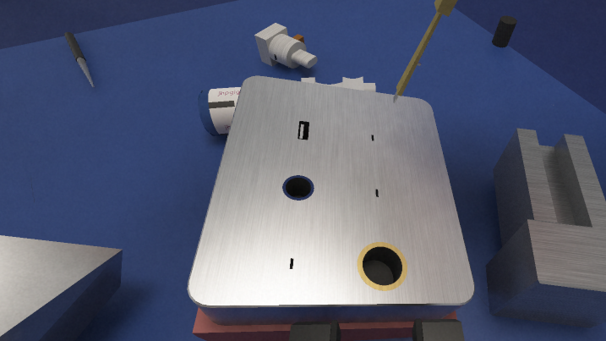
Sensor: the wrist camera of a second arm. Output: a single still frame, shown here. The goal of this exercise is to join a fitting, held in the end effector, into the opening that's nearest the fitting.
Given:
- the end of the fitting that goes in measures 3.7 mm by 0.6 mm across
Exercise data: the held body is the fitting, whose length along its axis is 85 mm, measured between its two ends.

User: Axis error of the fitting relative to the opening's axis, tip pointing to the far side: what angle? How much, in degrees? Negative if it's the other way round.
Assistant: -4

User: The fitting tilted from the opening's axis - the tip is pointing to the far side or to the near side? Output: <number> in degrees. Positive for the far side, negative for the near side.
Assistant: -4

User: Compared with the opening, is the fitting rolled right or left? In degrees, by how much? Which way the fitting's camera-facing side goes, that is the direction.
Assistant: Can't tell exactly from this view: probably between 22 deg left and 24 deg right. A closer look or another angle would help.

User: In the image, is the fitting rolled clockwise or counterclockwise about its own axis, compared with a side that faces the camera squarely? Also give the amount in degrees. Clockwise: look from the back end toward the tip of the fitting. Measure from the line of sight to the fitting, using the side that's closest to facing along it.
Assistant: Unclear from this view: somewhere between 17 deg clockwise and 29 deg counterclockwise. I'd look again from closer, or from another side.

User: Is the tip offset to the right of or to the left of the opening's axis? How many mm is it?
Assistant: Right, 5 mm

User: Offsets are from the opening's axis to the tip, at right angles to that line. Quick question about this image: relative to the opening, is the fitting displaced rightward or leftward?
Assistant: It's displaced rightward.

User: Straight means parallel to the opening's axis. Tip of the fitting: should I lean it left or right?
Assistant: Right.

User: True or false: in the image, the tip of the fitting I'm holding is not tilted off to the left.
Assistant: False

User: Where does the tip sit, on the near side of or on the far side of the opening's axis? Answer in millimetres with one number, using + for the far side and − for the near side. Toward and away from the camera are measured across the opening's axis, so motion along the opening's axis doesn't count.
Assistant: 2

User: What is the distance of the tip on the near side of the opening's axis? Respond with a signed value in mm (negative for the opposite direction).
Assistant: -2
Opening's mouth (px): (372, 137)
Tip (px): (393, 100)
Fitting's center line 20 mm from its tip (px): (414, 61)
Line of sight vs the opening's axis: 46 deg
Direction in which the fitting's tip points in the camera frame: [-0.38, 0.55, 0.75]

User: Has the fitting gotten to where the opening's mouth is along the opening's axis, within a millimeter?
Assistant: No
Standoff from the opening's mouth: 23 mm
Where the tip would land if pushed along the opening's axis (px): (382, 137)
